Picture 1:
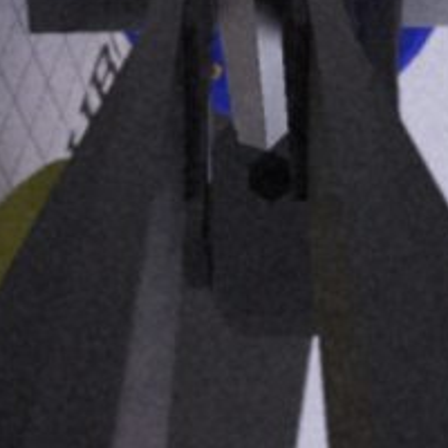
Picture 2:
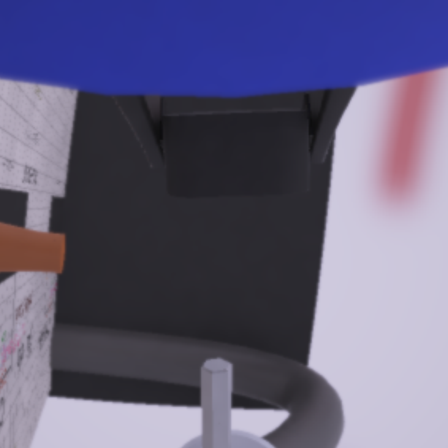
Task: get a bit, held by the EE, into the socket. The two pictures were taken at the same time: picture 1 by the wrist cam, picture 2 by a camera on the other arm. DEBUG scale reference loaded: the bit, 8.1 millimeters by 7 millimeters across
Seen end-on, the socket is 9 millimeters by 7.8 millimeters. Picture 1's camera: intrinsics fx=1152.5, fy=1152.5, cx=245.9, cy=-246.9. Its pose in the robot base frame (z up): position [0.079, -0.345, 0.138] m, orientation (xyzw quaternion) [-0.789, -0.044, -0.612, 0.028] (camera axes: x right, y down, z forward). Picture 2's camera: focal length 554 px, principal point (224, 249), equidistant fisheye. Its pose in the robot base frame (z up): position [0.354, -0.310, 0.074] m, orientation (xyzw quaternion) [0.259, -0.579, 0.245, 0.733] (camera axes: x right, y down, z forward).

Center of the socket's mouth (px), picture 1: (271, 176)
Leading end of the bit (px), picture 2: (216, 364)
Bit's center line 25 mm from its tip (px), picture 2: (216, 444)
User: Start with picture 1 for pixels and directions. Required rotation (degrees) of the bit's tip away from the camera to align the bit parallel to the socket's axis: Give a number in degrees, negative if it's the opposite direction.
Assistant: -2
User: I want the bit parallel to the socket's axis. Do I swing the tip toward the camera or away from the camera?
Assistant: Toward
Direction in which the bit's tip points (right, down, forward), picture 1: [0.05, 0.60, 0.80]
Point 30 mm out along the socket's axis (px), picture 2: (222, 320)
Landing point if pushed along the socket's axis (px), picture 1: (258, 225)
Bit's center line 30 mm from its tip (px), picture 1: (251, 32)
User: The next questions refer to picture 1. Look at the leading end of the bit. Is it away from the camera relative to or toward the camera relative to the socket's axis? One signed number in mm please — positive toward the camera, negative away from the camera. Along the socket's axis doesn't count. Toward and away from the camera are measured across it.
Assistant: 8
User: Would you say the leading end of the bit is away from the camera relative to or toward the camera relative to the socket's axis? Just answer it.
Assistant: Toward
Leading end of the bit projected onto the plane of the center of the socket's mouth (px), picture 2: (206, 183)
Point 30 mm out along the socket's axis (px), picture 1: (274, 108)
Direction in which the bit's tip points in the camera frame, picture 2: [0.00, -0.96, -0.29]
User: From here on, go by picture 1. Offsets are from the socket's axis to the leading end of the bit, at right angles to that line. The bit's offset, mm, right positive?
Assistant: -2 mm
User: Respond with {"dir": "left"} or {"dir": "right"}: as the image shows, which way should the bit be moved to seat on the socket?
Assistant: {"dir": "right"}
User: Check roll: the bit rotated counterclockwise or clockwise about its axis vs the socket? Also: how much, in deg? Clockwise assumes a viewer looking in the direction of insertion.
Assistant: Counterclockwise, 12 degrees
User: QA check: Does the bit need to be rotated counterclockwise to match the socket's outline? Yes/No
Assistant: No
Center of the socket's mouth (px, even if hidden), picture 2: (216, 188)
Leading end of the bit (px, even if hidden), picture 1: (260, 122)
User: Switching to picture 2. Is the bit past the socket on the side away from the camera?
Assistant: Yes
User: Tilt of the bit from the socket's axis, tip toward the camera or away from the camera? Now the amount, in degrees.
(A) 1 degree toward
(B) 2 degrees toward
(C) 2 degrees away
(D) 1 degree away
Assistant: B
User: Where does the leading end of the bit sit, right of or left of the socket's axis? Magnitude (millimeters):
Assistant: Left, 2 mm
